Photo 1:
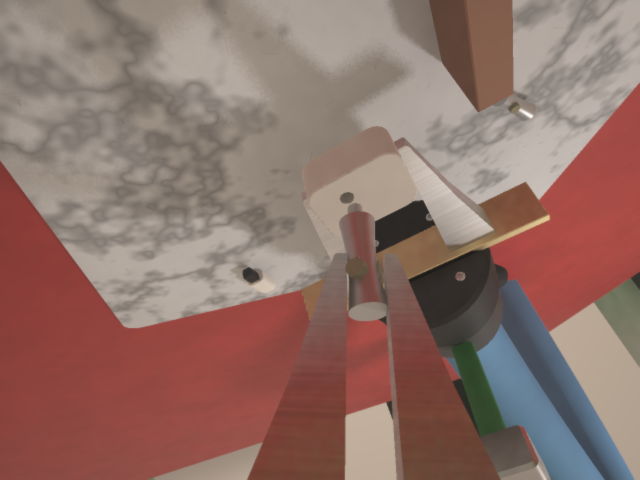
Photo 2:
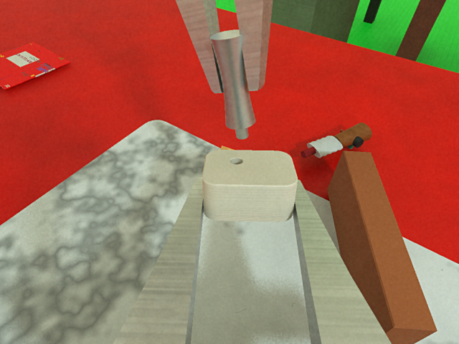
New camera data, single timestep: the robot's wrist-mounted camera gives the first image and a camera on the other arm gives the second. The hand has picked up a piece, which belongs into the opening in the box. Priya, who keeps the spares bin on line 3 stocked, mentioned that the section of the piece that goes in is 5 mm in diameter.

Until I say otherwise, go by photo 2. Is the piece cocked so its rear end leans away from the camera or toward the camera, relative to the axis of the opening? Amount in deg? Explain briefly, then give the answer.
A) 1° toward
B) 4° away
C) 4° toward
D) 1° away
Leading end at (242, 136)
30 mm back along its center line: (231, 58)
If it were straight, that would be at (245, 56)
The difference has a component of 1.5 px toward the camera
At about 0.65 px/mm, that's 1.5 / 0.65 = 2.3 mm
Its rear end leans asin(2.3 / 30) = 4° that way, so its leading end points away from the camera
Answer: C
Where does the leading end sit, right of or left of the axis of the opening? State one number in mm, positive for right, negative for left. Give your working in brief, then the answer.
Leading end at (242, 136), opening at (236, 160)
Gap along the axis ≈ 9.5 mm
Pushed straight in, it lands at (241, 157)
Its miss has a component of 5.4 px right
Scale that way ≈ 2.47 px/mm
Offset = 5.4 / 2.47 = 2.2 mm
Answer: 2.2
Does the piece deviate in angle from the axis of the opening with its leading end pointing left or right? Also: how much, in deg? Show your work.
Leading end at (242, 136)
30 mm back along its center line: (231, 58)
If it were straight, that would be at (245, 56)
The difference has a component of 13.8 px left
At about 2.97 px/mm, that's 13.8 / 2.97 = 4.6 mm
Its rear end leans asin(4.6 / 30) = 9° that way, so its leading end points right
Answer: 9° right
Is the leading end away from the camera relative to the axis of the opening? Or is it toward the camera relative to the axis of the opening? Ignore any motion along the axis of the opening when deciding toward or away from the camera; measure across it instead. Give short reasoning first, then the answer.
Photo 2: leading end at (242, 136), opening at (236, 160)
Photo 1: leading end at (354, 207), opening at (346, 198)
Let g be the gap along the axis, d the offset away from photo 2's camera, and s the offset to the right in photo 2
s ≈ 2.2 mm
In photo 2 it looks 9.7 mm out along the axis: 0.86 g + 0.51 d - 0.01 s = 9.7
In photo 1 it looks 3.8 mm out along the axis: 0.67 g - 0.73 d - 0.16 s = 3.8
Solving: g = 9.5 mm, d = 3.0 mm
Answer: Away
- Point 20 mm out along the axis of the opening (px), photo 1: (359, 238)
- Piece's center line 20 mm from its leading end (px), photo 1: (361, 258)
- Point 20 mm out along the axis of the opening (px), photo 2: (237, 113)
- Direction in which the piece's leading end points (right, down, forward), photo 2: [0.15, 0.79, 0.59]
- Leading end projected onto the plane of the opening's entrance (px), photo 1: (348, 189)
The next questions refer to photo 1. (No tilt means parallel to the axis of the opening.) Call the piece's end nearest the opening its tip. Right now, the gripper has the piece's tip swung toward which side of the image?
Right
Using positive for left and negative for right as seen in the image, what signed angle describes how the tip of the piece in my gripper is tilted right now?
-8°
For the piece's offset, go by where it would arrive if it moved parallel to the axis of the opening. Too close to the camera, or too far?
Too close.
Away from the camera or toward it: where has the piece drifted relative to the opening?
Toward it
